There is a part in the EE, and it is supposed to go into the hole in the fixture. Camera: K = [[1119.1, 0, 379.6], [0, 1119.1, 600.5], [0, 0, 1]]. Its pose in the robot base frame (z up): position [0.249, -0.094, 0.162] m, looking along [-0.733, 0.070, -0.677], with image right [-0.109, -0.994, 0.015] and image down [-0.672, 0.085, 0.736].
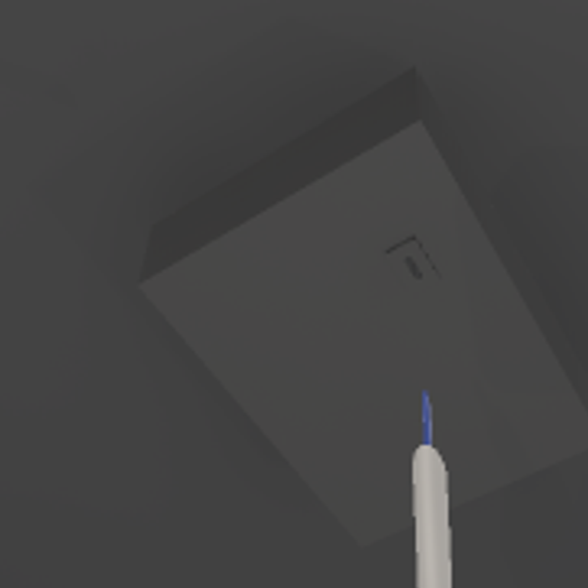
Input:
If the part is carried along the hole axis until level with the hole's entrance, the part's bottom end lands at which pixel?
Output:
[417, 278]
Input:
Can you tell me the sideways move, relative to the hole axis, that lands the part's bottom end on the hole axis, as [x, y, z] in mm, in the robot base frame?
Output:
[1.7, 0.5, 0.0]
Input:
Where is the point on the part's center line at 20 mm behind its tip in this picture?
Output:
[431, 506]
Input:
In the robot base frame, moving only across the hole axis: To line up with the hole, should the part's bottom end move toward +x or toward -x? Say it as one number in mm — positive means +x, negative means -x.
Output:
1.7
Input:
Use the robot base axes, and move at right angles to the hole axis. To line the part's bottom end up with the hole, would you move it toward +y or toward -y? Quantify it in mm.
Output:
0.5 mm +y
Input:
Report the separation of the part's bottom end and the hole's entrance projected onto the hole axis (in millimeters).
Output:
29.0
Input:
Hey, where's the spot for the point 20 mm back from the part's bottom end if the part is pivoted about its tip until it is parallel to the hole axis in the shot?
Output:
[433, 509]
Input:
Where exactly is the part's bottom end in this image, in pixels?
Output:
[426, 401]
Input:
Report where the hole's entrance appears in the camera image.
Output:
[413, 267]
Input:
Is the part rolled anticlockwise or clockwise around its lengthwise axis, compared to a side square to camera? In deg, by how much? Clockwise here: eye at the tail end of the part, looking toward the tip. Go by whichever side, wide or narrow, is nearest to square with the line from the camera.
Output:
Unclear from this view: probably between 12° clockwise and 23° anticlockwise. I'd look again from closer, or from another side.
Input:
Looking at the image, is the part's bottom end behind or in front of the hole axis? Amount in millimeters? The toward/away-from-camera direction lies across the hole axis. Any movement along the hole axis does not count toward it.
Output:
1.7 mm behind
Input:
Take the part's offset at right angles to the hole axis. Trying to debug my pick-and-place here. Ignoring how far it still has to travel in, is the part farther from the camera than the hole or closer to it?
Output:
Farther
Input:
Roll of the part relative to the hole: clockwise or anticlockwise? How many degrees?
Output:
Can't tell exactly from this view: probably between 24° clockwise and 10° anticlockwise. A closer look or another angle would help.
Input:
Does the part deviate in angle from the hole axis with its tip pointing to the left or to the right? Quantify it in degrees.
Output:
1° right
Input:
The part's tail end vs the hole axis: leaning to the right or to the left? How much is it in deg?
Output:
1° left
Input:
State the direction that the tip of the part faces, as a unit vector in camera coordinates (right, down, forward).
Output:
[0.00, -0.72, 0.69]
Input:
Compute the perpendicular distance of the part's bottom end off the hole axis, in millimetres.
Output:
1.8
